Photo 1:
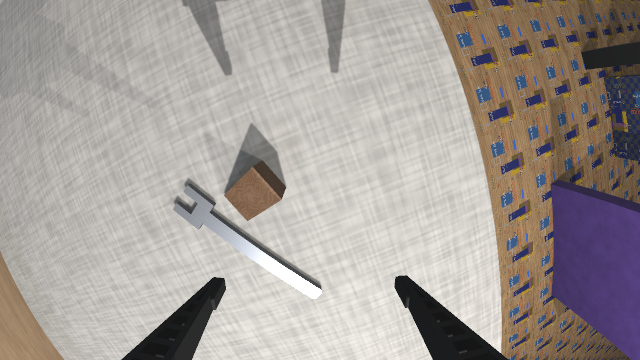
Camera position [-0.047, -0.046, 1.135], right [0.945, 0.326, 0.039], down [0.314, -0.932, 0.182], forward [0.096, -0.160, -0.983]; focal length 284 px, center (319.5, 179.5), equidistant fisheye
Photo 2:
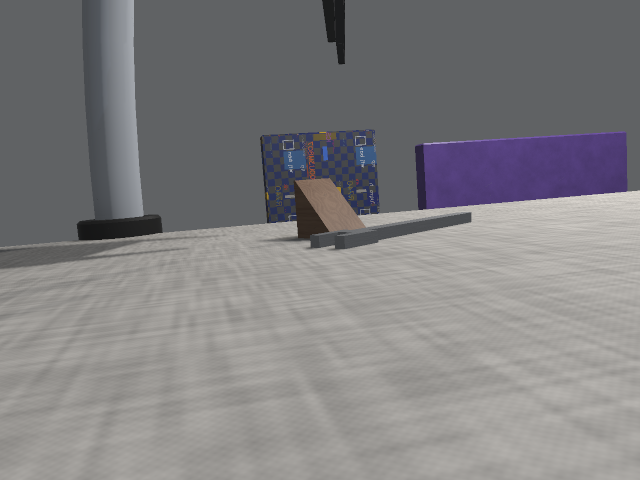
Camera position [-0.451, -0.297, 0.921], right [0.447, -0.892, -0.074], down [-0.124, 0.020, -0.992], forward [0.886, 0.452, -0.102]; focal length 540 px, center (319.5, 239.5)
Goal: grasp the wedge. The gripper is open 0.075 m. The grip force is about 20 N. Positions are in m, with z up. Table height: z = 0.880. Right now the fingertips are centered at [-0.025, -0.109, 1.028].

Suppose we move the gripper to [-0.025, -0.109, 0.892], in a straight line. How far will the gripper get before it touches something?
About 0.118 m
